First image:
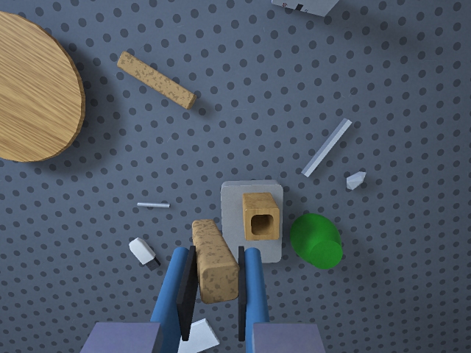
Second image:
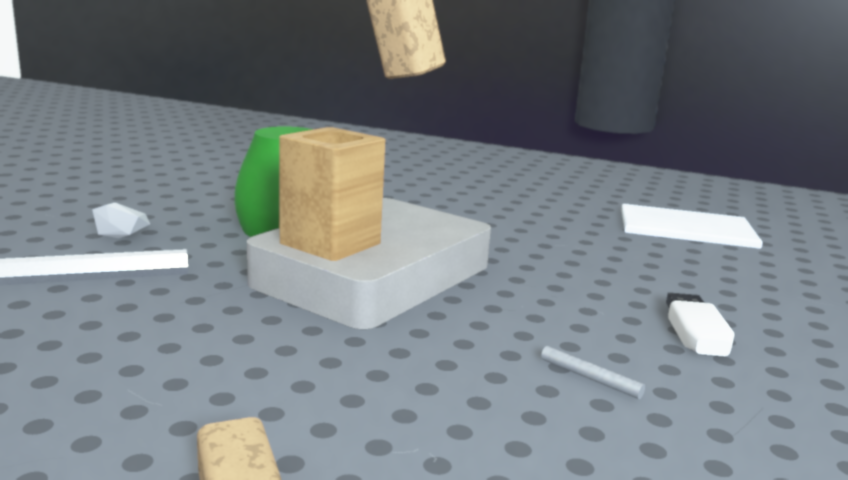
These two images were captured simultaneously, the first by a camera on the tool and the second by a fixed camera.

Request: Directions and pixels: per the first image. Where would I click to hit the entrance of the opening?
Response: (262, 224)

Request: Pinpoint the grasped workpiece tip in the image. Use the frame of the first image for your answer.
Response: (203, 230)

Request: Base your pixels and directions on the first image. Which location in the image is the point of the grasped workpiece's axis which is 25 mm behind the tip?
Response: (207, 243)

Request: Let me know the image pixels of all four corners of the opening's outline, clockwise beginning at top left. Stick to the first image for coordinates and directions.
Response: (251, 214), (273, 214), (273, 234), (251, 235)

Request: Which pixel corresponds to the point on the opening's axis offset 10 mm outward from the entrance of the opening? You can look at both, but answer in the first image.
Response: (264, 231)

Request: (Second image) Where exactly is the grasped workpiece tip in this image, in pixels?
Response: (415, 71)

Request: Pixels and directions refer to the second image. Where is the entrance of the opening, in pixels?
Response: (333, 137)

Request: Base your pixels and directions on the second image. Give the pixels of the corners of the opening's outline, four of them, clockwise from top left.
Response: (296, 136), (330, 130), (368, 138), (335, 144)

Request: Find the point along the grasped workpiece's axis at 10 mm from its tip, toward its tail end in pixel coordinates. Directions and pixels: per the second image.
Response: (408, 38)

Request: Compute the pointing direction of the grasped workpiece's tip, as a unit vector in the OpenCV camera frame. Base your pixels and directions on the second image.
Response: [0.23, 0.92, 0.33]

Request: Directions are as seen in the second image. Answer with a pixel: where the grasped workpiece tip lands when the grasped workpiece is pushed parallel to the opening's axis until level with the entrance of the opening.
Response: (410, 164)

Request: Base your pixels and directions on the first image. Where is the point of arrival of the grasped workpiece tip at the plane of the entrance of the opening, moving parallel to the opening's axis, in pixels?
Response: (208, 212)

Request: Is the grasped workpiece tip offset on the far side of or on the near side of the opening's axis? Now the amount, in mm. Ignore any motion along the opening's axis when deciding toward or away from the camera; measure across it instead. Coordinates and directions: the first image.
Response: 12.4 mm to the near side

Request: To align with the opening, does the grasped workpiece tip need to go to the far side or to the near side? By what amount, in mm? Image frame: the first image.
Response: 12.4 mm to the far side

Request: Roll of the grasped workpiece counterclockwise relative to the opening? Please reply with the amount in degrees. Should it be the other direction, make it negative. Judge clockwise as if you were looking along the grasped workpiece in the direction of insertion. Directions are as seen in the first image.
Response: -2

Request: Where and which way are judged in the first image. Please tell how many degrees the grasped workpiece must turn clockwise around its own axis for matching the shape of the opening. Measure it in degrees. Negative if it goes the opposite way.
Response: -2

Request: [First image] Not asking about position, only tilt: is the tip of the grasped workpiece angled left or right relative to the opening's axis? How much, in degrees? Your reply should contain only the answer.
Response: 13 deg left

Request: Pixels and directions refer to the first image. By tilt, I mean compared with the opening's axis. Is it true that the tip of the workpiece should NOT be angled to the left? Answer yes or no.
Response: yes

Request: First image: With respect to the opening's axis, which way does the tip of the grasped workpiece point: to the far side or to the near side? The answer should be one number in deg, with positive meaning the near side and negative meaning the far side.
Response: -10

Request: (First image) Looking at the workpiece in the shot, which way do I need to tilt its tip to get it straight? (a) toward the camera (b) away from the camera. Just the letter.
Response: a
